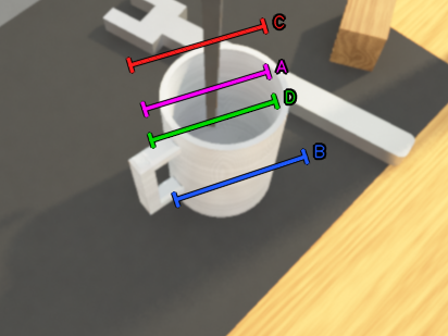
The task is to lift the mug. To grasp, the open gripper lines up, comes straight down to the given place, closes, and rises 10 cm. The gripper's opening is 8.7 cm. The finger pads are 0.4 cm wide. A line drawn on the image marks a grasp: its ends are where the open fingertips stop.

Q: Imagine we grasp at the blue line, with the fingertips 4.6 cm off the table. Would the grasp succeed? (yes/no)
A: no
